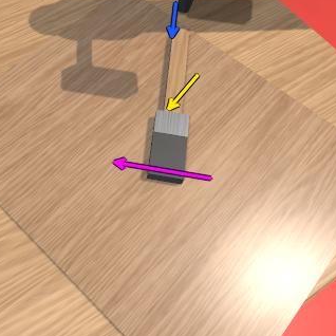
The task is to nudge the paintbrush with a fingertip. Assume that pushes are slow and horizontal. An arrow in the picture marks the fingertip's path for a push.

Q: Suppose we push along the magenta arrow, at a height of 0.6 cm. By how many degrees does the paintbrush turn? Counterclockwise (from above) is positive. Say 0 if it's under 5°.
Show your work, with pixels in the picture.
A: The push goes from (210, 178) to (115, 162).
In the picture, it goes mostly left.
The center of mass is at (172, 108).
The push's line passes below the center of mass.
Pushing left, below the center of mass, turns it clockwise.
Answer: -34
